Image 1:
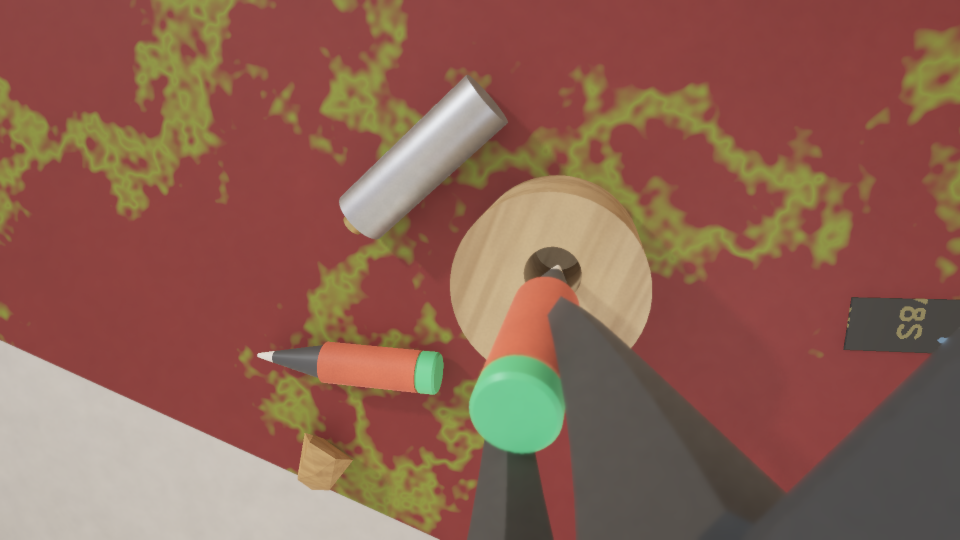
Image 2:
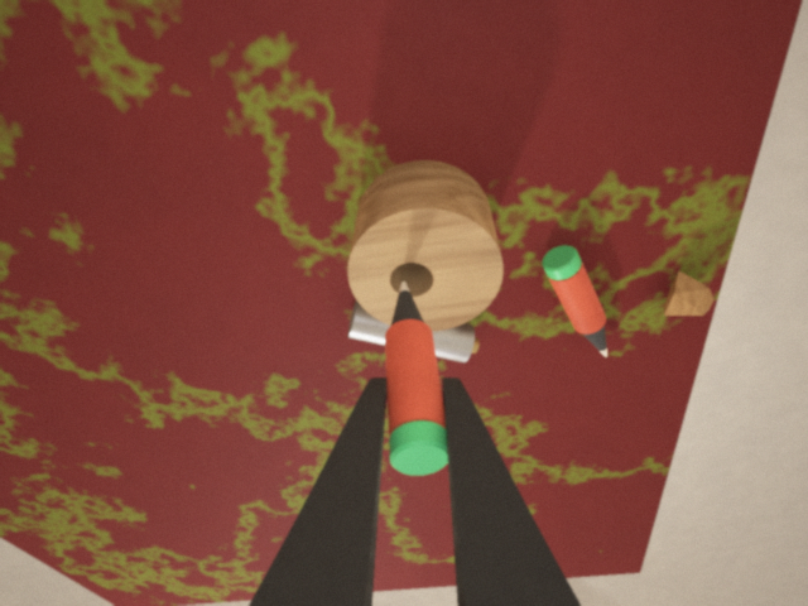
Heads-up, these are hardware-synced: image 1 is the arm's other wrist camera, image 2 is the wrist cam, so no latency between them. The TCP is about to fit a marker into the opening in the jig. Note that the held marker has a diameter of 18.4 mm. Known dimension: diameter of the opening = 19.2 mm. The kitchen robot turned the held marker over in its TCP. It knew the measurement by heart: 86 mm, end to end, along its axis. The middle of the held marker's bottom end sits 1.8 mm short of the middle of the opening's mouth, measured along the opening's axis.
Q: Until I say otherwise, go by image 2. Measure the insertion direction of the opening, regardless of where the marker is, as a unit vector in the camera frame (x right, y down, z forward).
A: [0.00, -0.64, 0.77]
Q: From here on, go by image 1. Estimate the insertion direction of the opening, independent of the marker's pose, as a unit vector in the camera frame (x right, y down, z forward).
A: [0.19, -0.29, 0.94]
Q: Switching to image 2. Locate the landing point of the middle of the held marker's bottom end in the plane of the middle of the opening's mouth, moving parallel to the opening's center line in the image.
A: [403, 280]
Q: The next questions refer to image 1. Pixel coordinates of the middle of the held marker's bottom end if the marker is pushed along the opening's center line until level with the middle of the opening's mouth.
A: [558, 266]
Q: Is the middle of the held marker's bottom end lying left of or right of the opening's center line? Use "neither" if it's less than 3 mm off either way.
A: neither
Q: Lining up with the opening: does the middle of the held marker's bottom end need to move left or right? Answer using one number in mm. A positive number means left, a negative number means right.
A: 1.2
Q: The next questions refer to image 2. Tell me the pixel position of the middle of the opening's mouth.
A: [411, 280]
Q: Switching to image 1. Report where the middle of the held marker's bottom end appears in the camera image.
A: [557, 267]
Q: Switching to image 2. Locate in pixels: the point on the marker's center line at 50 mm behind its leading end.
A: [412, 370]
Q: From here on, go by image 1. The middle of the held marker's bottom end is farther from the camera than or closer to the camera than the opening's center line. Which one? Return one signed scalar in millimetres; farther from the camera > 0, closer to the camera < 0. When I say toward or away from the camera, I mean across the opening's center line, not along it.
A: -3.3
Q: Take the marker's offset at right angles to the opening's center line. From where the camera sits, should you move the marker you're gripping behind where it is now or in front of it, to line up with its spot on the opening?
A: Behind
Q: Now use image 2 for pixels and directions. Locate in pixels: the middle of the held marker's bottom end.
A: [403, 283]
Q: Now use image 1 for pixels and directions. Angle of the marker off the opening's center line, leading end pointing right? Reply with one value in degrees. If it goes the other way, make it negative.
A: 1
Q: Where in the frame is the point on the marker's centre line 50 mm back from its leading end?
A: [538, 334]
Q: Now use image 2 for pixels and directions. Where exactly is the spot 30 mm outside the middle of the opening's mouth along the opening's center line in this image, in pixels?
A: [411, 328]
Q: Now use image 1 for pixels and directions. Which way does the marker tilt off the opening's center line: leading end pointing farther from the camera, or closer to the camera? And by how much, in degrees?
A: closer, 4°
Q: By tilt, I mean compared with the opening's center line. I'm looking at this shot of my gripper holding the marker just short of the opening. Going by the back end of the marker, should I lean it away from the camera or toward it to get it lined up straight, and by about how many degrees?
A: Toward the camera, 4°
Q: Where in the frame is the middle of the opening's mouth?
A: [552, 274]
